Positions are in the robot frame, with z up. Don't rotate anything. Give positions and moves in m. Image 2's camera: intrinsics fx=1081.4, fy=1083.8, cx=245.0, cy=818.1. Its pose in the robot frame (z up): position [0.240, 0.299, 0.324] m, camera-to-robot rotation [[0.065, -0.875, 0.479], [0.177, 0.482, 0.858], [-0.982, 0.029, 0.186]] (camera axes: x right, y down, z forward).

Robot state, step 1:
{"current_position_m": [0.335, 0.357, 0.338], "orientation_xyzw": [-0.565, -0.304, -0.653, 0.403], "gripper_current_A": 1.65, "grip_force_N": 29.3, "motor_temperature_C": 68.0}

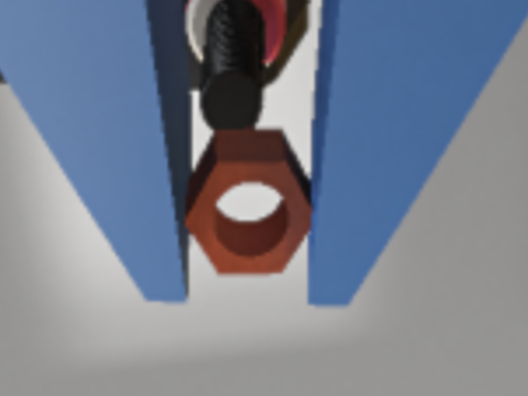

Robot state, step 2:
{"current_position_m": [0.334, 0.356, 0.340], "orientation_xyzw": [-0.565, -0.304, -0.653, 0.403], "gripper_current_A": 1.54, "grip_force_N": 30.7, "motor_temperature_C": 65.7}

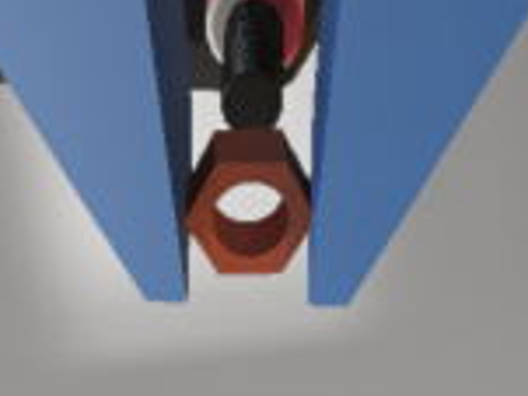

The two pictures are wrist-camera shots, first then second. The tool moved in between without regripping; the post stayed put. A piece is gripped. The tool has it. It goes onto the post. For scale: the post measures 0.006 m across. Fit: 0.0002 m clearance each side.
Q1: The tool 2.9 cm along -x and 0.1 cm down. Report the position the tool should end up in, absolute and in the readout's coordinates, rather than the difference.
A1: [0.305, 0.356, 0.339]
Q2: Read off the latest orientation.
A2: [-0.565, -0.304, -0.653, 0.403]
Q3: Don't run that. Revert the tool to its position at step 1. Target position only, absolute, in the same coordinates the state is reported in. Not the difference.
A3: [0.335, 0.357, 0.338]
